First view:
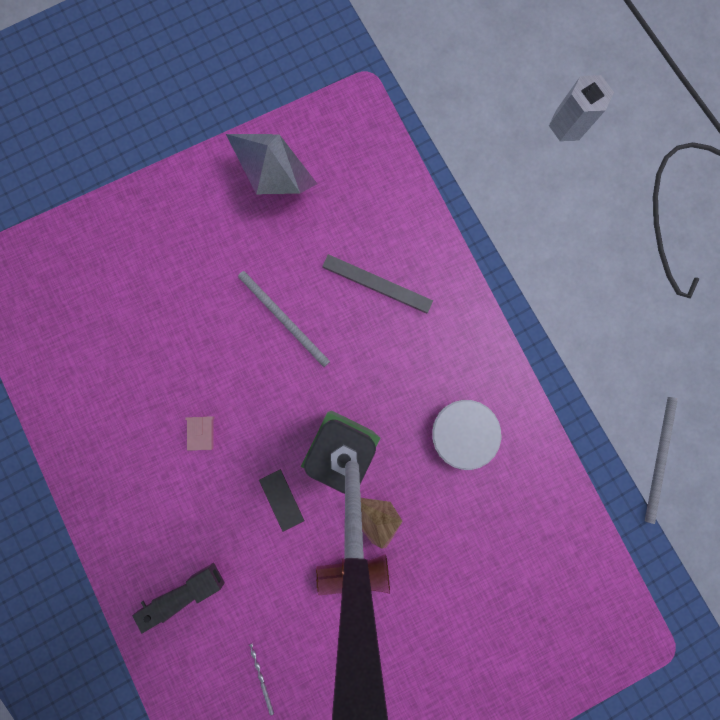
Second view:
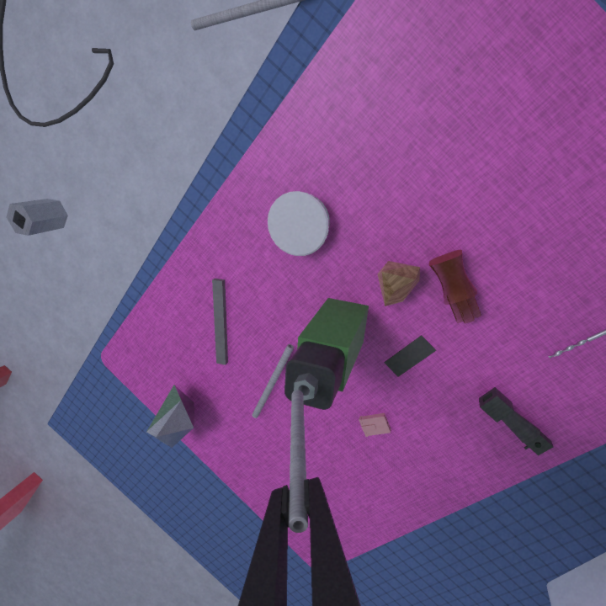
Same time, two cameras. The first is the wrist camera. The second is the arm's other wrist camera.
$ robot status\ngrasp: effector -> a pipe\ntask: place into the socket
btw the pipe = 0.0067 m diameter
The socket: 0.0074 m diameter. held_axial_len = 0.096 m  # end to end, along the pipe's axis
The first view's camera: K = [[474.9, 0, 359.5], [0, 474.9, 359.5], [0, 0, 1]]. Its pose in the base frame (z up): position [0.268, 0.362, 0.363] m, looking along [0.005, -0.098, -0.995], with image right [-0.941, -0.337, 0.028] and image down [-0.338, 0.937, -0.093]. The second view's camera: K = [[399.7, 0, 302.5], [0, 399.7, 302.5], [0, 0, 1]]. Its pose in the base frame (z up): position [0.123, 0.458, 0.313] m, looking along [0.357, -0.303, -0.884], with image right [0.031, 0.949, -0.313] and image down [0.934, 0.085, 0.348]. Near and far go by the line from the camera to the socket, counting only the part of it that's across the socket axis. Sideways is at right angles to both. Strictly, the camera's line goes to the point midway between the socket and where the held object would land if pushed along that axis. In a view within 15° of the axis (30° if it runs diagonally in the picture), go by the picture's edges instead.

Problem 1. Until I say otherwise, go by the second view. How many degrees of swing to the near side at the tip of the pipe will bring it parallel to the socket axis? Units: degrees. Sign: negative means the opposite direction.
15
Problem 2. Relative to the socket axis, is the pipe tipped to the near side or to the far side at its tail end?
near side
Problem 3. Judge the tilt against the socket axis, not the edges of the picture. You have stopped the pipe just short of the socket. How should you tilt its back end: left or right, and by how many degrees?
Left, 14°
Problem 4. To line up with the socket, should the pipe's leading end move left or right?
right
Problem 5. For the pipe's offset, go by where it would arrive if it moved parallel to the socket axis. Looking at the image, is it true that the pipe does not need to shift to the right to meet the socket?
No
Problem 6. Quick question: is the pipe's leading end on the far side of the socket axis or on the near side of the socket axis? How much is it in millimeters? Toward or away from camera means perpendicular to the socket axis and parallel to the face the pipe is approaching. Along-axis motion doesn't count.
4 mm to the near side
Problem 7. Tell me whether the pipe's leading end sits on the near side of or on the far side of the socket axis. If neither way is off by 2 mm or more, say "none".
near side
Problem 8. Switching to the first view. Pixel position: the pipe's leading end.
(352, 466)
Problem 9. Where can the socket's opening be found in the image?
(344, 460)
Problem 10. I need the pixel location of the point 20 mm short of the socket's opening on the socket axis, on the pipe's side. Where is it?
(343, 465)
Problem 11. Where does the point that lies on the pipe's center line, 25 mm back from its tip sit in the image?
(352, 494)
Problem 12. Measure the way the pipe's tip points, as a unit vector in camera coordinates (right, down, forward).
[-0.03, -0.26, 0.96]
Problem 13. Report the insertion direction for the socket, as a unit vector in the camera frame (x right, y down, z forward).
[-0.03, 0.09, 1.00]
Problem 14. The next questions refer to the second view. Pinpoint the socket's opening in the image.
(304, 390)
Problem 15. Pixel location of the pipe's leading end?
(297, 395)
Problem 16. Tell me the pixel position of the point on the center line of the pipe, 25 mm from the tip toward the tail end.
(297, 418)
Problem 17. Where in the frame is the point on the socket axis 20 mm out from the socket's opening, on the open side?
(292, 409)
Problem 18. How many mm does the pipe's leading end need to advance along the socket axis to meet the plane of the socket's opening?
12 mm
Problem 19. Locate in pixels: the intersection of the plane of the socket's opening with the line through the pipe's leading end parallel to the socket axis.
(303, 384)
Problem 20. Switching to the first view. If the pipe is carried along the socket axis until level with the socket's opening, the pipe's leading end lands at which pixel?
(351, 463)
